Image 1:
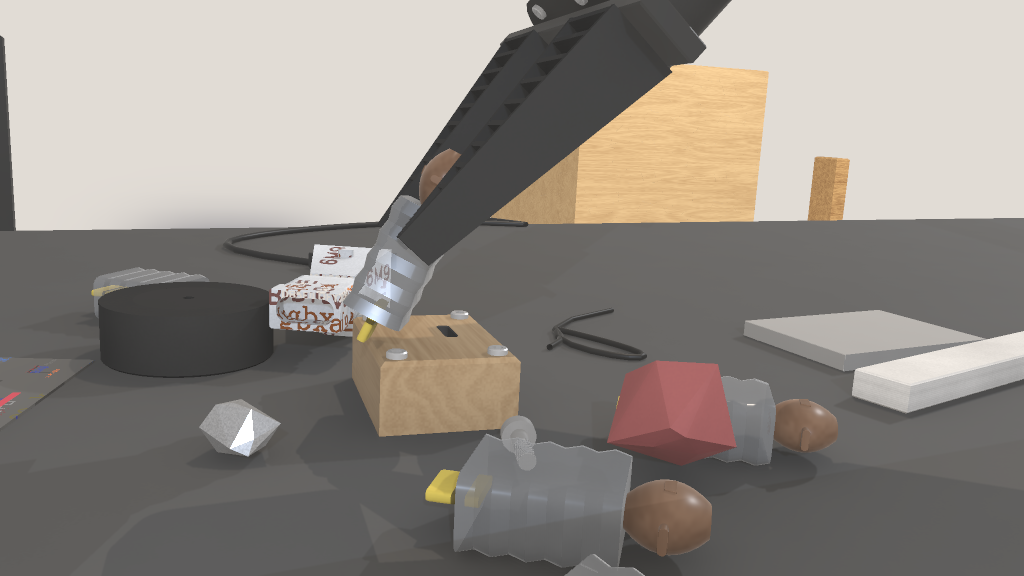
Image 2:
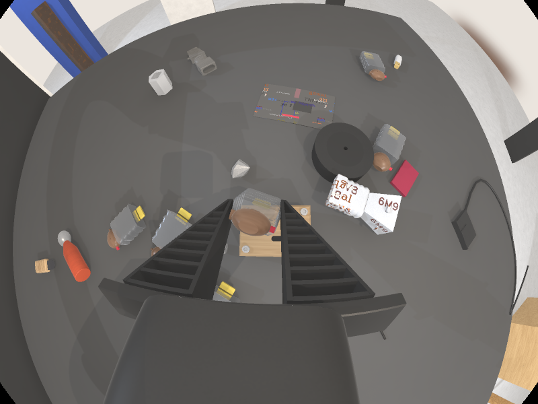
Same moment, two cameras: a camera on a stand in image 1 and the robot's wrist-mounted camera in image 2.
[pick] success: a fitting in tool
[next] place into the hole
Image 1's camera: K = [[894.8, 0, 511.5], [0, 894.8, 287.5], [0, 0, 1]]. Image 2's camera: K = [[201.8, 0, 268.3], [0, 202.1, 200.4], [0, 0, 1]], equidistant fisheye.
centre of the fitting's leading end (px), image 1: [363, 337]
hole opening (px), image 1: [447, 331]
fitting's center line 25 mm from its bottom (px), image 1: [402, 262]
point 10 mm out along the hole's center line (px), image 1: [448, 300]
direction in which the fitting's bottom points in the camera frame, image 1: [-0.47, 0.88, 0.09]
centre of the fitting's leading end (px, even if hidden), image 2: [262, 201]
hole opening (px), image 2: [281, 238]
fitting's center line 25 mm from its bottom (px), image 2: [258, 209]
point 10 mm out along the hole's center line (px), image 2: [281, 238]
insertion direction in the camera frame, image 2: [0.05, 0.24, 0.97]
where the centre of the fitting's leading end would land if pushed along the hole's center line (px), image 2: [263, 202]
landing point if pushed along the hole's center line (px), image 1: [363, 346]
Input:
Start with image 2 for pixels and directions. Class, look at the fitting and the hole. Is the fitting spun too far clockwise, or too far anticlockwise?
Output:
clockwise
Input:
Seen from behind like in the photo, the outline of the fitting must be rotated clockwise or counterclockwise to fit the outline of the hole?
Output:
counterclockwise
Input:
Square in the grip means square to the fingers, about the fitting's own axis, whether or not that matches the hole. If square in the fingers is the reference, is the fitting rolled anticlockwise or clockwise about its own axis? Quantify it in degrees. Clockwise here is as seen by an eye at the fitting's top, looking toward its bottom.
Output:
18 degrees clockwise
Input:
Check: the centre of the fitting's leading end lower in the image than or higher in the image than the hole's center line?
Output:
higher
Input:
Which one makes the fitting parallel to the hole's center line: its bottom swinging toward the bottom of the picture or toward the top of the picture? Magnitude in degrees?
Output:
26 degrees down
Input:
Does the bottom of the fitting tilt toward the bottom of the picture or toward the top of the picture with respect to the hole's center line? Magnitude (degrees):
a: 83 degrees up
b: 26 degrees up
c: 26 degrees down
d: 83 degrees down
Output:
b
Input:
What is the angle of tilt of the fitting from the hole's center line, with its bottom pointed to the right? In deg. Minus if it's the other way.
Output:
3
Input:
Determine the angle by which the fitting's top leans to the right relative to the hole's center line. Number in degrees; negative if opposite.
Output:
-3
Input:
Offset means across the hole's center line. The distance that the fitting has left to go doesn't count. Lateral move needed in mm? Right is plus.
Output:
14.2 mm
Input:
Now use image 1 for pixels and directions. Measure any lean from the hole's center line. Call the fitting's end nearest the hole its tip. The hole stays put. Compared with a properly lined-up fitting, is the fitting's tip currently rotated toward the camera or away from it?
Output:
The tip is rotated 3° toward the camera.
